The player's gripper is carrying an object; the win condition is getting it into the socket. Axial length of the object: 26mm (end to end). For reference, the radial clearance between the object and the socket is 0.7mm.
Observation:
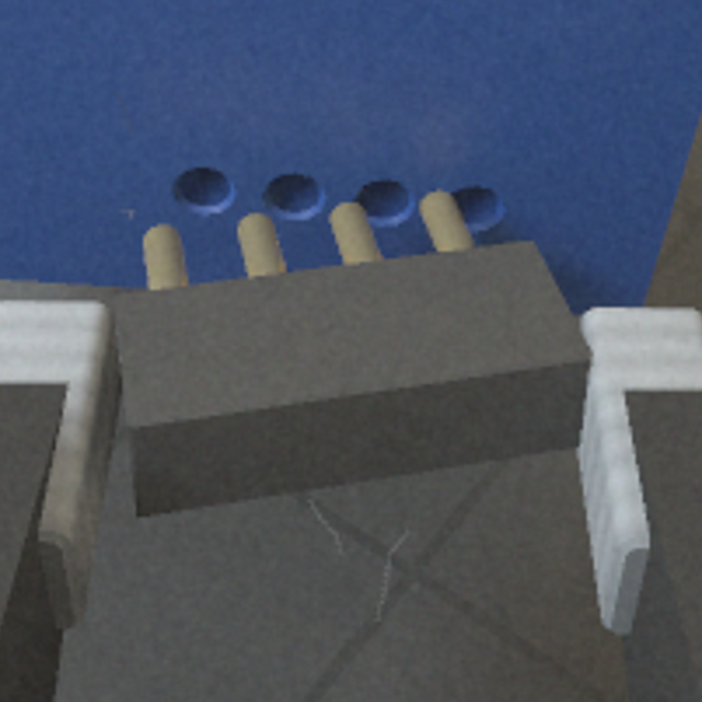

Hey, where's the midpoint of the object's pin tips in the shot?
[302, 222]
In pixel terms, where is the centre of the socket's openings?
[339, 200]
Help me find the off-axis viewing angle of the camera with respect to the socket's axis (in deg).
42.7°
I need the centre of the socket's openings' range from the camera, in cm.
12.9 cm
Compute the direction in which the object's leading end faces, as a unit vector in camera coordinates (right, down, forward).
[-0.21, -0.49, 0.85]
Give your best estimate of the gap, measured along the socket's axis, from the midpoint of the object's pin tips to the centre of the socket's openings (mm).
4.4 mm
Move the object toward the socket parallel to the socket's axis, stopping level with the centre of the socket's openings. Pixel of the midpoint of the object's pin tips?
[303, 188]
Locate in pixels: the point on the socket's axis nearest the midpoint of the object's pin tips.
[338, 235]
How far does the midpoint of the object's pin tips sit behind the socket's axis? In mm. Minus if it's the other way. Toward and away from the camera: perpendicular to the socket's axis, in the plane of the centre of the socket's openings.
-1.3
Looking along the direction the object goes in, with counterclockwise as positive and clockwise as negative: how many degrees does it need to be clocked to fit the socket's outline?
-4.3°
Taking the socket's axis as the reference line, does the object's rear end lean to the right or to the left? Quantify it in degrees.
right, 11.9°
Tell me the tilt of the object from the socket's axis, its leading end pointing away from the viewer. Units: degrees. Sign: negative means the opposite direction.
8.1
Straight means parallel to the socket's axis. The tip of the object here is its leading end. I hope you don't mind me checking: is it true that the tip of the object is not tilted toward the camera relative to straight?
Yes
